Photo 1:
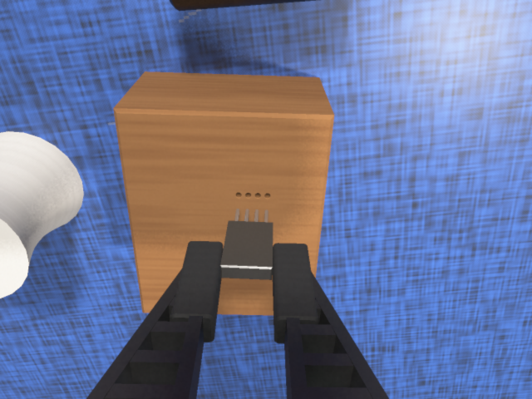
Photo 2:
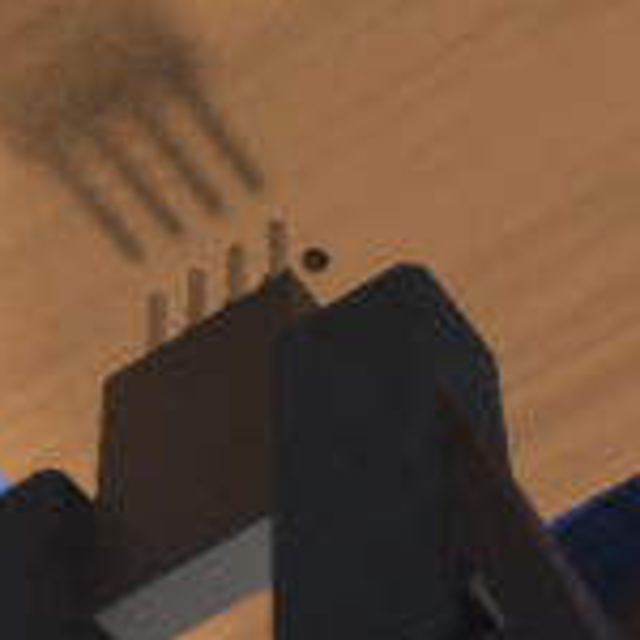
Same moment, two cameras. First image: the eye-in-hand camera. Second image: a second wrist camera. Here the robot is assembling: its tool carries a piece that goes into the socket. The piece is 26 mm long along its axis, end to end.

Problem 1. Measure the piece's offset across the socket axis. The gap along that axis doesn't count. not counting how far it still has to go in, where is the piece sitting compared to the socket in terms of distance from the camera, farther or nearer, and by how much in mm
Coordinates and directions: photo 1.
farther, 4 mm

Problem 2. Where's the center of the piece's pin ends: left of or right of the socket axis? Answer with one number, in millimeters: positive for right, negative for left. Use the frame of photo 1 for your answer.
0

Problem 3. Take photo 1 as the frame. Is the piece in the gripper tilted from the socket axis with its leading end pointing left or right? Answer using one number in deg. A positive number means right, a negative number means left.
2

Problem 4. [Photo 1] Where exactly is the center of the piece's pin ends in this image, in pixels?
x=252, y=210

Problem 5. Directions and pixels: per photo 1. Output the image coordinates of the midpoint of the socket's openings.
x=253, y=195

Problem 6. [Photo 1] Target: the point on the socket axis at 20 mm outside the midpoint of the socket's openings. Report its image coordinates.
x=251, y=239

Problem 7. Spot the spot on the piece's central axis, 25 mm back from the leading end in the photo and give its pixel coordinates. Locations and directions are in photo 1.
x=246, y=271

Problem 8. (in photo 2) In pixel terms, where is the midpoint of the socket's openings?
x=255, y=294

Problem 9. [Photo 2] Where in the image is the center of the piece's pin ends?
x=216, y=263

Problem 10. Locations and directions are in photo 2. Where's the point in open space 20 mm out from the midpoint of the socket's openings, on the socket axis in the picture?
x=249, y=532

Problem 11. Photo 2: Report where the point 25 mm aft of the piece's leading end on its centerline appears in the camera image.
x=216, y=569

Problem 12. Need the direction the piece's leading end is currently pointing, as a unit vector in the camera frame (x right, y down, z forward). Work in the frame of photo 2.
[-0.03, -0.49, 0.87]

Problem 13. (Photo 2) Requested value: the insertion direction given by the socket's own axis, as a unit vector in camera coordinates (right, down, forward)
[0.00, -0.50, 0.87]

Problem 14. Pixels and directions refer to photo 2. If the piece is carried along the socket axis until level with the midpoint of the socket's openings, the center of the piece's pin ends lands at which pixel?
x=217, y=246

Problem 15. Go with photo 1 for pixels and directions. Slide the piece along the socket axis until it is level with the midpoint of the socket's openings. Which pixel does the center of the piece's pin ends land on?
x=252, y=207
